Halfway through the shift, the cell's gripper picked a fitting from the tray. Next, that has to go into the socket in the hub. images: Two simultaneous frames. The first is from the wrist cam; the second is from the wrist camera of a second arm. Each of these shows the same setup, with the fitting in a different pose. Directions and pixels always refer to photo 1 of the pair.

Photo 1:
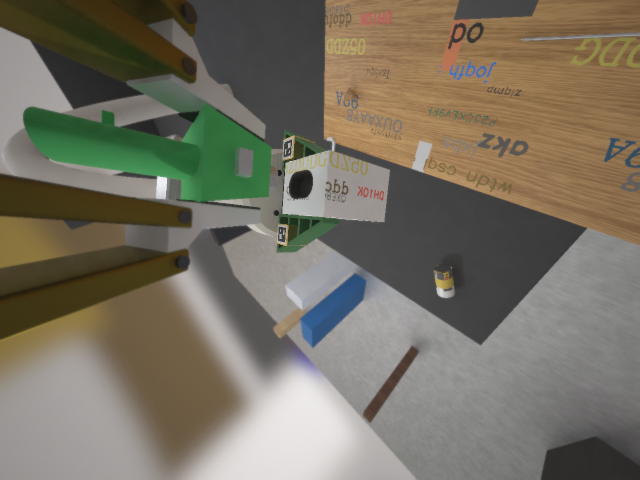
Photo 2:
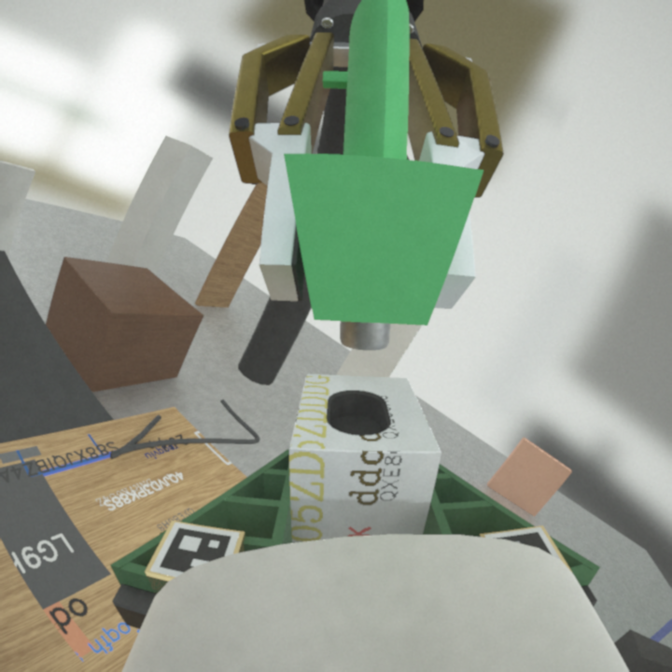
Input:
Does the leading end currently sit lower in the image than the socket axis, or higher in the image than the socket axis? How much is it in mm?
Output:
0.0 mm

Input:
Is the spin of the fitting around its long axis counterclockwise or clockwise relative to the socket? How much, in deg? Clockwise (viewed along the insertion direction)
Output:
0 degrees

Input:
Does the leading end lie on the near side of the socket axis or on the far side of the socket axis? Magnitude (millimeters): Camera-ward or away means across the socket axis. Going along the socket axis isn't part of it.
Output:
0.0 mm
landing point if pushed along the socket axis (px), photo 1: x=300, y=184
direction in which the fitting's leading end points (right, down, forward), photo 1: [0.79, 0.01, 0.61]

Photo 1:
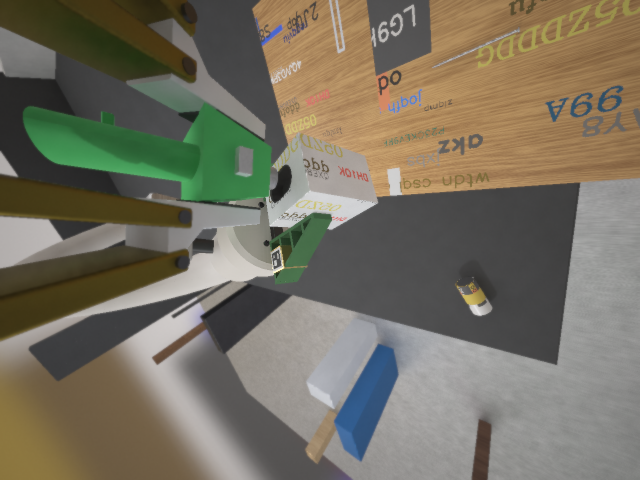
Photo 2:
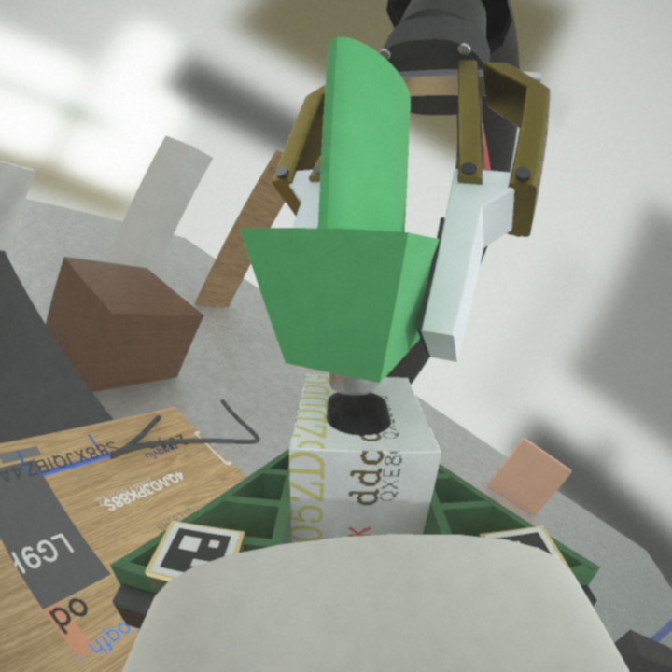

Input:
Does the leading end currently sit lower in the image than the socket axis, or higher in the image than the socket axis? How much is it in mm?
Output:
1.4 mm higher

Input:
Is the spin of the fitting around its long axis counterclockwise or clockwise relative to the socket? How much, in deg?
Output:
24 degrees clockwise

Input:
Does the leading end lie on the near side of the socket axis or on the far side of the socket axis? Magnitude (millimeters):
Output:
2.0 mm to the near side
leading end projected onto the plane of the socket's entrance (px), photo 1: x=281, y=182
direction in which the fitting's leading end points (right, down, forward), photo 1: [0.79, 0.01, 0.61]
